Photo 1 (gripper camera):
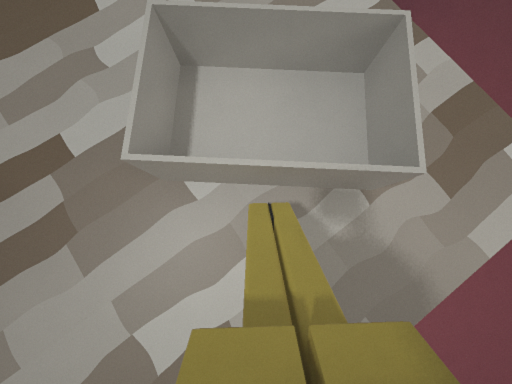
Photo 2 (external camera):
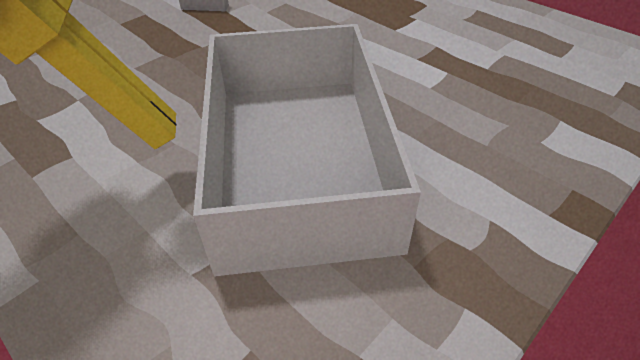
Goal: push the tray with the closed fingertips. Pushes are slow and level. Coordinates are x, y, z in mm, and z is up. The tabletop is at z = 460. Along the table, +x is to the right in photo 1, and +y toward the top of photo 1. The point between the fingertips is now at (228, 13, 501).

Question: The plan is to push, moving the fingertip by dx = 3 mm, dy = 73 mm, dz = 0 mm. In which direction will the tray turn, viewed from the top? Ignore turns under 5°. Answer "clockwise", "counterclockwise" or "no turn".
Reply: no turn

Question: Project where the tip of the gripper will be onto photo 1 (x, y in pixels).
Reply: (271, 120)

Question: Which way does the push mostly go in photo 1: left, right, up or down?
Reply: up

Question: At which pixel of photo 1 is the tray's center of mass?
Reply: (271, 111)

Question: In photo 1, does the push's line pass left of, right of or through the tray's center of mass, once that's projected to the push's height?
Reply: Through it
